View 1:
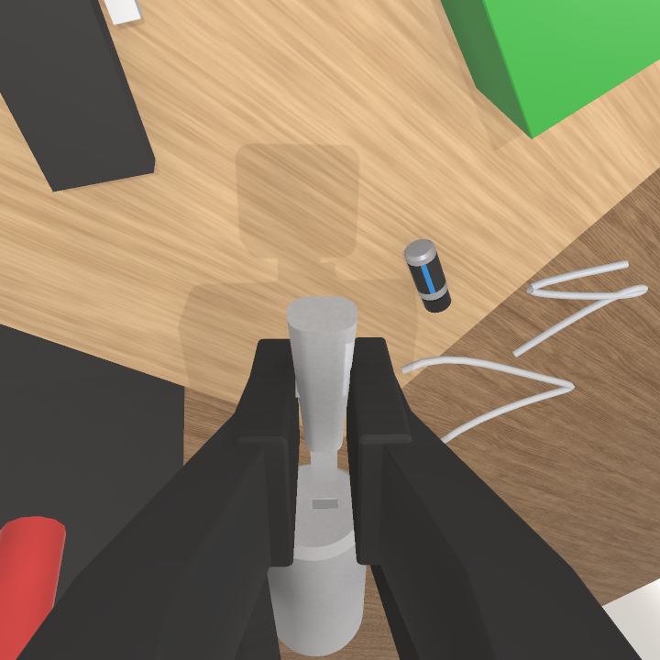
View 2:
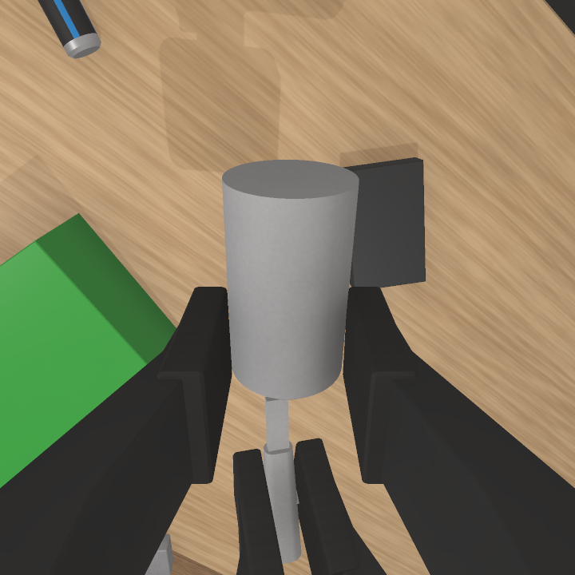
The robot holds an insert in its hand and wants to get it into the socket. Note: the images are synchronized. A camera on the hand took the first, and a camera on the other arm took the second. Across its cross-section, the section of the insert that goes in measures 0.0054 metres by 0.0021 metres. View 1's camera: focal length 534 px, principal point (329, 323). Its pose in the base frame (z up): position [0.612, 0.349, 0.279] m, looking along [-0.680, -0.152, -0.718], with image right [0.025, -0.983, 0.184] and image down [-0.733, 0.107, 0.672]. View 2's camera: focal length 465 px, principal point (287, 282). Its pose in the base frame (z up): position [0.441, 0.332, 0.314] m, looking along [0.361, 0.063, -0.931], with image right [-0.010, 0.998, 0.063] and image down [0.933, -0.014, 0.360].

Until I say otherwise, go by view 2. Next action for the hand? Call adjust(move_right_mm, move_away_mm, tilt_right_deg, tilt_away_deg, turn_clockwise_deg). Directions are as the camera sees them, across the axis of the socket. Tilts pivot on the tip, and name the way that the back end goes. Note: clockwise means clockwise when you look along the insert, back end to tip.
adjust(0.0, 0.0, -2, 10, 0)
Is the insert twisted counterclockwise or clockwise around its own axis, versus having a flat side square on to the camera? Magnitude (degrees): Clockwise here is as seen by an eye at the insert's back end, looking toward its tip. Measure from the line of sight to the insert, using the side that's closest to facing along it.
10° clockwise
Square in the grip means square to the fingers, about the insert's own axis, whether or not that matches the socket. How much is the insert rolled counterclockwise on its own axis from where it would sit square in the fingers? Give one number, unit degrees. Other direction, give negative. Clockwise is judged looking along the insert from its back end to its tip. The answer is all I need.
0
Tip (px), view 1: (324, 477)
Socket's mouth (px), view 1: (324, 503)
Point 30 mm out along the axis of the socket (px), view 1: (323, 406)
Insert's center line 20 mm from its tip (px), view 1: (323, 425)
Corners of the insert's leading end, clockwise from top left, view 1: (311, 473), (336, 472), (336, 481), (311, 482)
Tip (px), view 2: (276, 397)
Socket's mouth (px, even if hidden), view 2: (276, 368)
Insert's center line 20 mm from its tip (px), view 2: (278, 464)
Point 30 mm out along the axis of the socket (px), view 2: (275, 457)
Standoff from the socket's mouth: 9 mm
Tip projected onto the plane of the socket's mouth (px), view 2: (276, 368)
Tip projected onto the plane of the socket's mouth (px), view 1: (324, 503)
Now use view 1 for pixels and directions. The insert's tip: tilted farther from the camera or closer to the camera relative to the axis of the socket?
Farther
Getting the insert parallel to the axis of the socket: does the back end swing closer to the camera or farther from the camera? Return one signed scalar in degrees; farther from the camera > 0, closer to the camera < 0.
10
